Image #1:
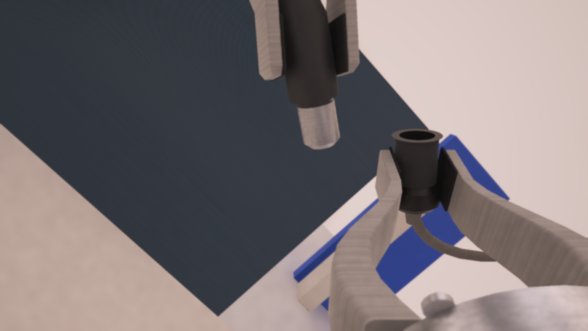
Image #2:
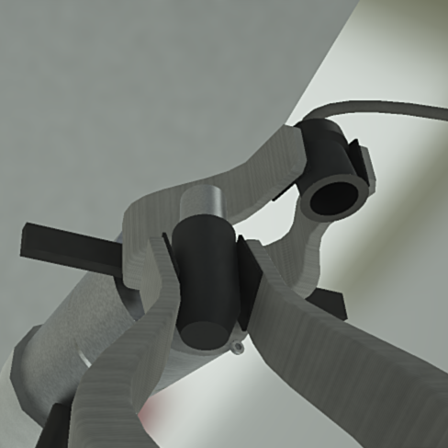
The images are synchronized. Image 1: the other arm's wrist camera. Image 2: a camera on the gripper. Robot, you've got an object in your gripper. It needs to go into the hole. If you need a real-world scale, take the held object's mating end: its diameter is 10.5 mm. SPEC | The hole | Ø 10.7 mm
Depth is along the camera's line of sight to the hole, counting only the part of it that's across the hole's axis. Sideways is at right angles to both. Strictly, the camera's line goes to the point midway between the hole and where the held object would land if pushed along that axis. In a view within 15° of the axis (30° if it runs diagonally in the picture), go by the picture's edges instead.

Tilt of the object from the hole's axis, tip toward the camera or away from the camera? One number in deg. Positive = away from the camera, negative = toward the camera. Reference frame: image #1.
3
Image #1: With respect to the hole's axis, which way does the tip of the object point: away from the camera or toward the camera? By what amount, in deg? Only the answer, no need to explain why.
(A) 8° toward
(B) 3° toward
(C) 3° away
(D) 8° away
C
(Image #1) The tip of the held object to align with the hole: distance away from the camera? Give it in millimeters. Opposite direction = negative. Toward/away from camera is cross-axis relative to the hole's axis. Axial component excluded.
14.0
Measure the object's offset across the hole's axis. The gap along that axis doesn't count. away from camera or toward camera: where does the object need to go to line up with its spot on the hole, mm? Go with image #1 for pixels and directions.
away from camera, 14.0 mm
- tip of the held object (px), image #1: [322, 144]
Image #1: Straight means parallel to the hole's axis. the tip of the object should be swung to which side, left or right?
left
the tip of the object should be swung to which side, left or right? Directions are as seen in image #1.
left
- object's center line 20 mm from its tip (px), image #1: [310, 75]
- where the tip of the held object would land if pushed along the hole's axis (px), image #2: [202, 193]
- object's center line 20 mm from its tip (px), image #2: [203, 256]
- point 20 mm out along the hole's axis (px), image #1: [420, 69]
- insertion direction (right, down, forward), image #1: [0.06, 0.94, 0.34]
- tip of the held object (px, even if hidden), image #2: [203, 197]
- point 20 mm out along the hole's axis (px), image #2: [360, 259]
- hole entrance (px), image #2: [333, 199]
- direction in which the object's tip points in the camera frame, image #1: [0.19, 0.91, 0.36]
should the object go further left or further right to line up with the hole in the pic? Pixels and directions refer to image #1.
further right
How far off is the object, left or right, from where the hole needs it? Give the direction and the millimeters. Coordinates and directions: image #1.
27.7 mm left
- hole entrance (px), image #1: [417, 135]
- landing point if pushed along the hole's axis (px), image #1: [322, 149]
